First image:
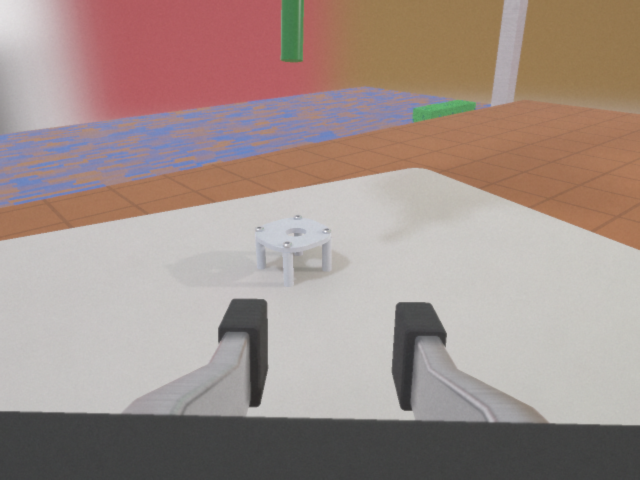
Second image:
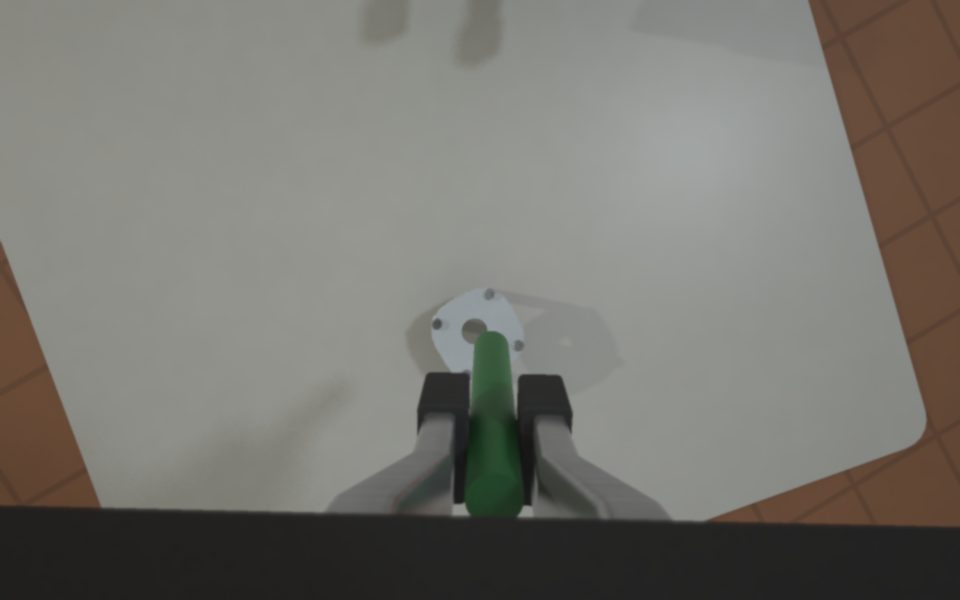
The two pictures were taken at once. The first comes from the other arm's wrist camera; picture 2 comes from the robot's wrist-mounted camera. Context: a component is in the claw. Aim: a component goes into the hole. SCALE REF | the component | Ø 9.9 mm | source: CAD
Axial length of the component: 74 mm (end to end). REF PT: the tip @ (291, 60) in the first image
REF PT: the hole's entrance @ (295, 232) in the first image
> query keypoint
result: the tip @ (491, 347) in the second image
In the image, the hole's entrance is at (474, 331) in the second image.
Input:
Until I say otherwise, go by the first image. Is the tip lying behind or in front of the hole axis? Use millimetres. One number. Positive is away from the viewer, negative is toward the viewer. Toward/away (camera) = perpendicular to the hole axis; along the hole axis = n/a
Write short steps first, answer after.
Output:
Tip at (291, 60), hole at (295, 232)
Gap along the axis ≈ 84.5 mm
Pushed straight in, it lands at (297, 234)
Its miss has a component of 2.7 px toward the viewer
Scale that way ≈ 0.78 px/mm
Offset = 2.7 / 0.78 = 3.5 mm
Answer: -3.5
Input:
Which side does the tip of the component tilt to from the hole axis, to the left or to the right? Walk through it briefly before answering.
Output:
Tip at (291, 60)
20 mm back along its center line: (292, 12)
If it were straight, that would be at (290, 11)
The difference has a component of 2.2 px to the right
At about 2.32 px/mm, that's 2.2 / 2.32 = 0.9 mm
Its tail end leans asin(0.9 / 20) = 3° that way, so its tip points to the left
Answer: Left
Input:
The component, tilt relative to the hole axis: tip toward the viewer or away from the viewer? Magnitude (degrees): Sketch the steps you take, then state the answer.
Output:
If it were straight, the component would be seen about 85° from end-on
It's seen about 99° from end-on
Its tail end leans 99 - 85 = 14° away from the viewer, so its tip points toward the viewer
Answer: Toward, 14°
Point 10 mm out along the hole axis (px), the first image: (295, 214)
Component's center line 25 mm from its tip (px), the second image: (492, 382)
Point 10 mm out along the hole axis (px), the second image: (476, 333)
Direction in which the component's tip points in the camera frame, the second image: [0.01, -0.27, 0.96]
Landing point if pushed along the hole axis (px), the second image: (474, 323)
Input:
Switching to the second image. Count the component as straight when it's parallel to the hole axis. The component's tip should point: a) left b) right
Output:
a
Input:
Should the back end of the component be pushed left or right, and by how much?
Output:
Right, 4°
